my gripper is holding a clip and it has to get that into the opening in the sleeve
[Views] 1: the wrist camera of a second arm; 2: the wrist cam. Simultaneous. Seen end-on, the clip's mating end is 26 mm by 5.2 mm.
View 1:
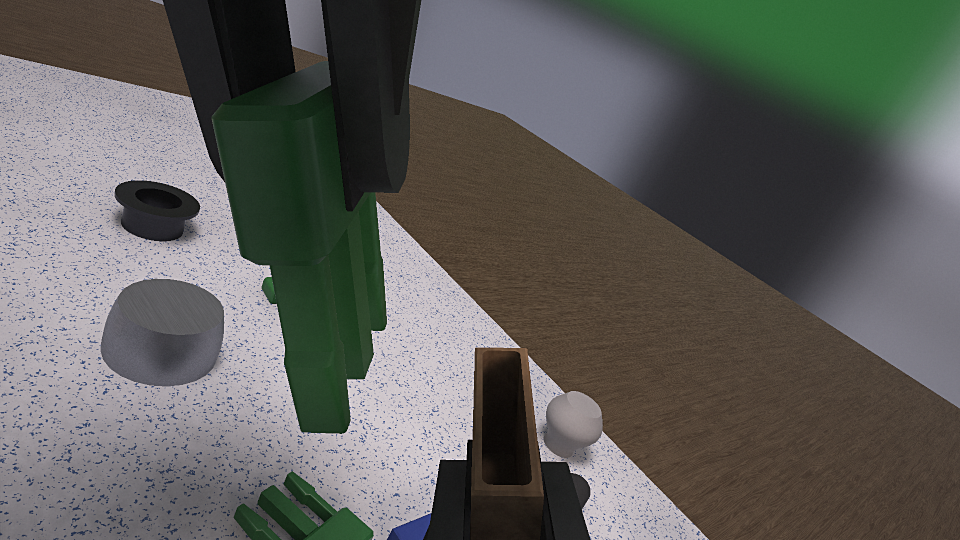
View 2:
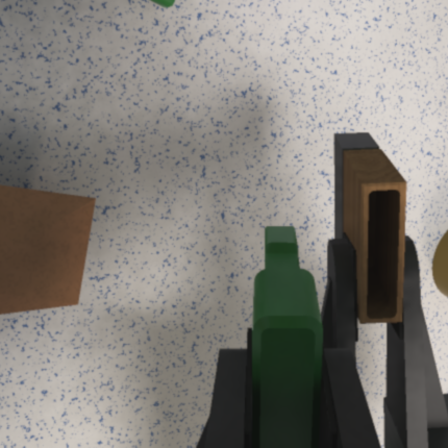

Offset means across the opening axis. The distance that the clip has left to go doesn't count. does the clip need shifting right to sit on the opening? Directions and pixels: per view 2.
yes

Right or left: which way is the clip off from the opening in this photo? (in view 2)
It's off to the left.

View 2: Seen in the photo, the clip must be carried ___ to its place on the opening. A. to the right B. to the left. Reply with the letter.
A

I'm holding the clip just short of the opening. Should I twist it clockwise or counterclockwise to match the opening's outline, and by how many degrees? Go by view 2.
Counterclockwise, 3 degrees.
